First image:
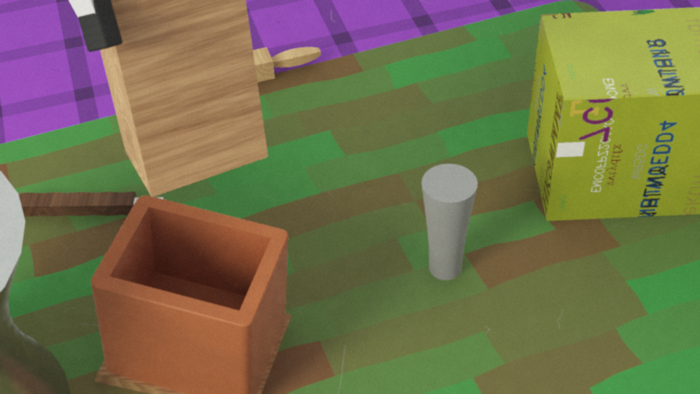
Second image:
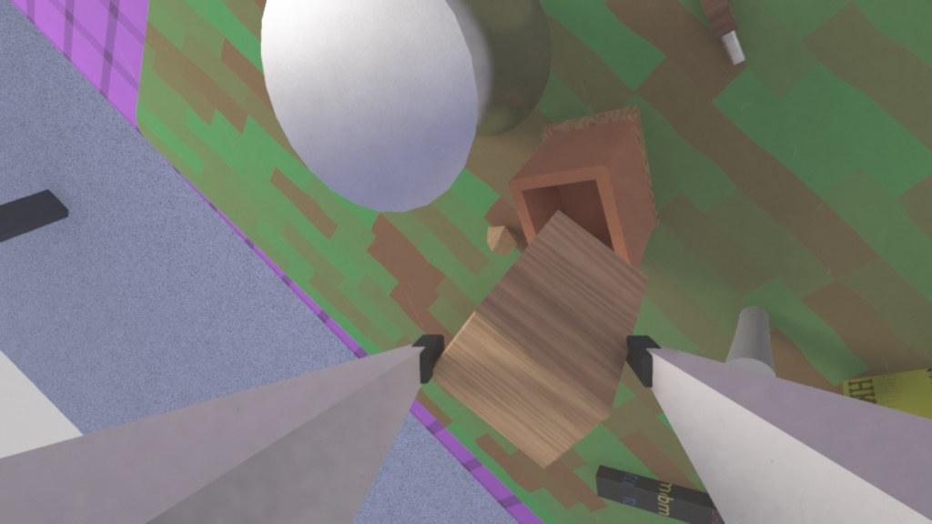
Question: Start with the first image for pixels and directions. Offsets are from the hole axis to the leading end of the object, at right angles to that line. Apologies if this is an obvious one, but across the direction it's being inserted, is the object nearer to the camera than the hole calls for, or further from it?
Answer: further
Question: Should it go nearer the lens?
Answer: Yes
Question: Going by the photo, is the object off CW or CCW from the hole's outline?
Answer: It's off 42° CCW.
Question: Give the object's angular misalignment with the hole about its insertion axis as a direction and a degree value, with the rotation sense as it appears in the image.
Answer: anticlockwise 42 deg
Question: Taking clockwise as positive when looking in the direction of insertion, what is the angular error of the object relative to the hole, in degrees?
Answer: -42°
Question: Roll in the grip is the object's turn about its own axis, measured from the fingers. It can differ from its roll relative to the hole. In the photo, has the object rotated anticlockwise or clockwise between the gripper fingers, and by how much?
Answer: It has rotated 35° clockwise between the fingers.
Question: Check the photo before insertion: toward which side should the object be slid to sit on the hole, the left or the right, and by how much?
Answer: The left, 3.1 mm
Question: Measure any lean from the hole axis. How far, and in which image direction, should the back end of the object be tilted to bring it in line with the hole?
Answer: 6° to the right
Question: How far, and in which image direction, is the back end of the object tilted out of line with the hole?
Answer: 6° to the left
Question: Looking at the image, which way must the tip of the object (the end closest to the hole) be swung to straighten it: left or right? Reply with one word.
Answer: left
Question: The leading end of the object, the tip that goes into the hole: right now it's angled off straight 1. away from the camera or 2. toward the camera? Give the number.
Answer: 2
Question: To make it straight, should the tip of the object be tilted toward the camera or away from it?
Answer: The tip should be tilted 8° away from the camera.
